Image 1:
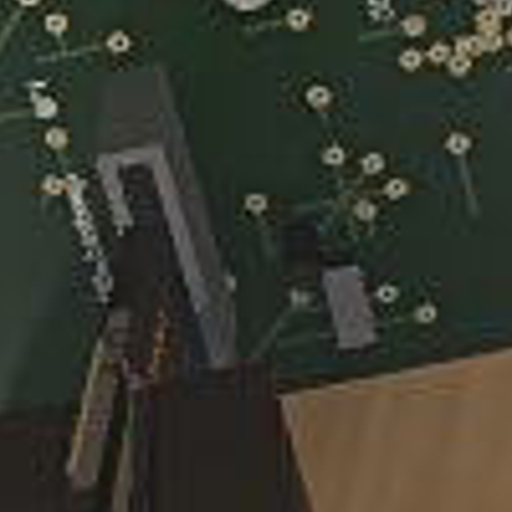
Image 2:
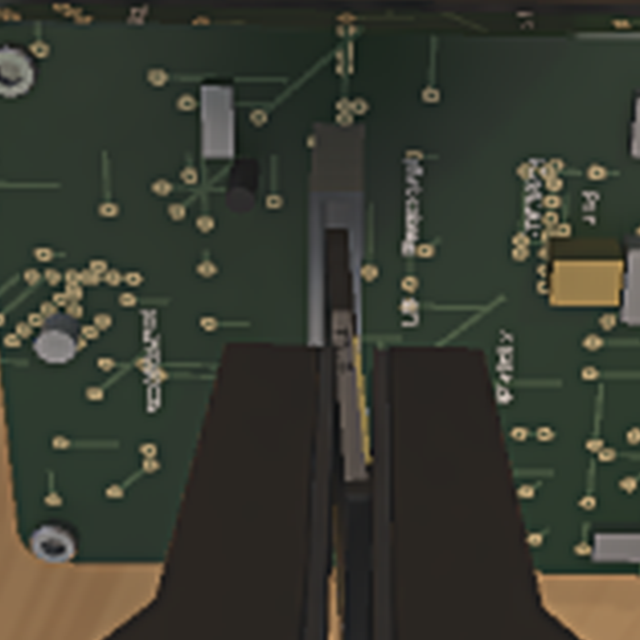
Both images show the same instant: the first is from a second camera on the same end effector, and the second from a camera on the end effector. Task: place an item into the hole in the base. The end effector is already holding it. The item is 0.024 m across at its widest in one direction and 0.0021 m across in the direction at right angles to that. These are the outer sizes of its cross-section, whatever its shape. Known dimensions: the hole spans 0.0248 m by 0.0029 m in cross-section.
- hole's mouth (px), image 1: [169, 285]
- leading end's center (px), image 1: [173, 346]
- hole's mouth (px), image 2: [334, 299]
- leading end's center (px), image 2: [335, 319]
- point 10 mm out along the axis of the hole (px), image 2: [332, 363]
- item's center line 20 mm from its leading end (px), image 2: [347, 479]
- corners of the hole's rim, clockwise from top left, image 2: [322, 202], [350, 203], [347, 390], [320, 389]
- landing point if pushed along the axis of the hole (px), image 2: [336, 285]
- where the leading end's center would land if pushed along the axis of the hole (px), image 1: [173, 303]
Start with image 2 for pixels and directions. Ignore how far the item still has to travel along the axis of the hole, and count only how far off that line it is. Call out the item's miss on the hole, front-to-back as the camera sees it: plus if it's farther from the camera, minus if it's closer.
-1.9 mm
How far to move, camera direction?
1.9 mm away from the camera.
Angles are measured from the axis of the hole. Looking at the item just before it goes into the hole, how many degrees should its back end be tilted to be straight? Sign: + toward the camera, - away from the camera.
+4°
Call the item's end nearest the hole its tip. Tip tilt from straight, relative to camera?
4° toward the camera.
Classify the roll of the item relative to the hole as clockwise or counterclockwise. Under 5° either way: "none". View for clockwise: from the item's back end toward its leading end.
none
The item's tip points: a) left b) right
a
